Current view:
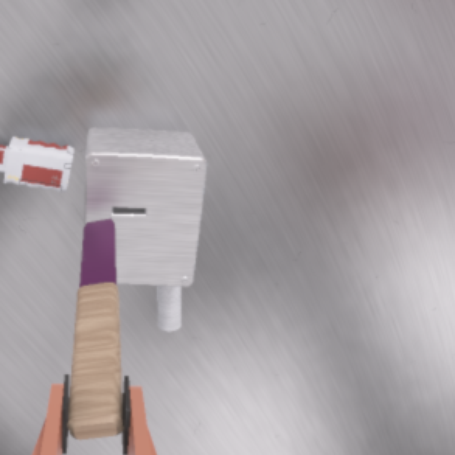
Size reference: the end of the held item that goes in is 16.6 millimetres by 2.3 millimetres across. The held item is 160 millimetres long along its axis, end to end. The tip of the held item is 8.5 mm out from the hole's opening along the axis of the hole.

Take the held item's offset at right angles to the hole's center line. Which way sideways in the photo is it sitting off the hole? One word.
left
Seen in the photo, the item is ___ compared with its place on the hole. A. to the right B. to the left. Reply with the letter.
B
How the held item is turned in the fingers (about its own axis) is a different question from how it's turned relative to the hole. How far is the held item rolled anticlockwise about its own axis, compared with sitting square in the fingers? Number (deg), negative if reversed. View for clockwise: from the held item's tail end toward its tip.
12
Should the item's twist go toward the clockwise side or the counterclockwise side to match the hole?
clockwise
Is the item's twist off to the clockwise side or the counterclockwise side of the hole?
counterclockwise
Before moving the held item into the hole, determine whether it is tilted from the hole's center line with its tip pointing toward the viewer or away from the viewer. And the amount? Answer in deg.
1° toward
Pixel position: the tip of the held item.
(99, 221)
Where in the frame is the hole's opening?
(129, 211)
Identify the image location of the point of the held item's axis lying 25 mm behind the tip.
(99, 241)
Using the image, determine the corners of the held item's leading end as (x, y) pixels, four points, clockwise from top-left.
(87, 222), (111, 218), (111, 220), (87, 224)
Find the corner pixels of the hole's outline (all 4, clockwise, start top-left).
(112, 207), (146, 208), (145, 215), (112, 214)
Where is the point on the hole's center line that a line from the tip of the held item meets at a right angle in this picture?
(130, 217)
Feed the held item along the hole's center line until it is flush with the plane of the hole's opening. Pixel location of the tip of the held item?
(99, 215)
